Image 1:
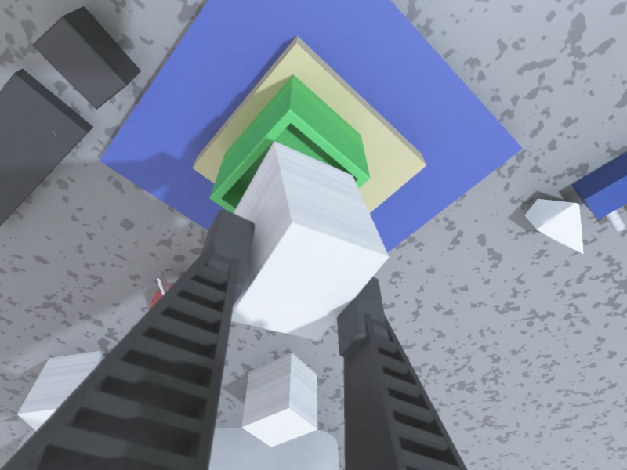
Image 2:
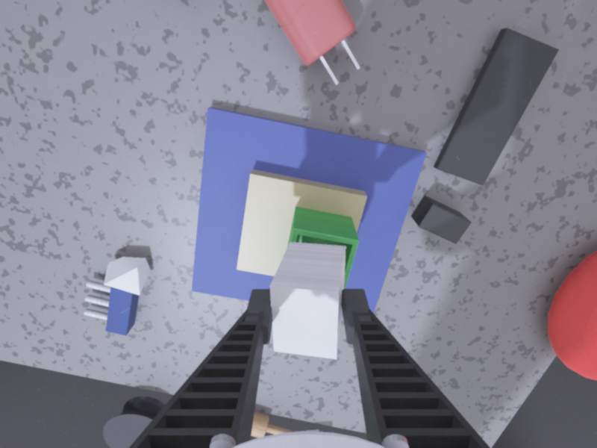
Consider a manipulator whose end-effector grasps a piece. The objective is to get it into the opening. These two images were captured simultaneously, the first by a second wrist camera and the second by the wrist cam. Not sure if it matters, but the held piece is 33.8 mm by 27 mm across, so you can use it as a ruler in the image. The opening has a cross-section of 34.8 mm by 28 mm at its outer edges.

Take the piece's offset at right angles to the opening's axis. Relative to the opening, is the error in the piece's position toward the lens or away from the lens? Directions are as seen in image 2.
Toward the lens
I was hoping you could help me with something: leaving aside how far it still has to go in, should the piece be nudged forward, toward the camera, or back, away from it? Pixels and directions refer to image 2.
back
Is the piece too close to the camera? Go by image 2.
Yes.
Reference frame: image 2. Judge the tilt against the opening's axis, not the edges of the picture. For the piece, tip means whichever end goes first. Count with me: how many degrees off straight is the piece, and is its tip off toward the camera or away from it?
2 degrees, toward the camera.
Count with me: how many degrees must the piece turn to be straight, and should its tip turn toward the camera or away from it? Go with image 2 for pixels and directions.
2 degrees, away from the camera.
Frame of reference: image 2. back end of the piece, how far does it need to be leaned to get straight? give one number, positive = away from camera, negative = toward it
-2°
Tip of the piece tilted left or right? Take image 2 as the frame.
Right
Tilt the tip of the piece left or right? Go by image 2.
Left
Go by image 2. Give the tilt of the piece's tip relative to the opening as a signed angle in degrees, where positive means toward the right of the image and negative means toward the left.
+10°
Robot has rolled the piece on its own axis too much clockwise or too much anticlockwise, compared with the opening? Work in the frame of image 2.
anticlockwise
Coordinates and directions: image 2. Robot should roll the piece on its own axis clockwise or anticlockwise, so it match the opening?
clockwise
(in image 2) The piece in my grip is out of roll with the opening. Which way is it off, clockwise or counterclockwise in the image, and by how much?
Counterclockwise, by 12°.
